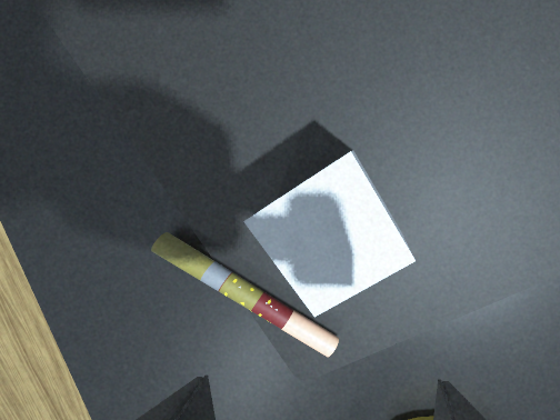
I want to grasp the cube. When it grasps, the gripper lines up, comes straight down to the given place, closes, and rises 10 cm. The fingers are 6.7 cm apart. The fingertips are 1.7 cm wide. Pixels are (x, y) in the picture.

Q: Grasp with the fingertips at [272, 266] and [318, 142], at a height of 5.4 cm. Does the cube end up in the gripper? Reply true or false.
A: false
